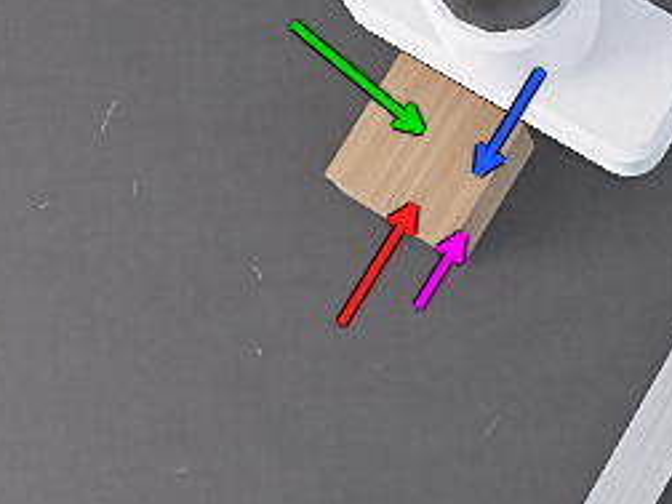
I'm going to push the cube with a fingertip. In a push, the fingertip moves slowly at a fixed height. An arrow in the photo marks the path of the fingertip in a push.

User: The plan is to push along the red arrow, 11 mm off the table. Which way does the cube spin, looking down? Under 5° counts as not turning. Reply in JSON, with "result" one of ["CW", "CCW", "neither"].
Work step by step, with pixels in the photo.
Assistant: The push goes from [342, 321] to [412, 208].
In the photo, it goes mostly up.
The center of mass is at [433, 160]. Projected to the push's height, it's at [438, 166].
The push's line passes through the center of mass.
Pushing up, through the center of mass, slides it with almost no turn.
Answer: {"result": "neither"}
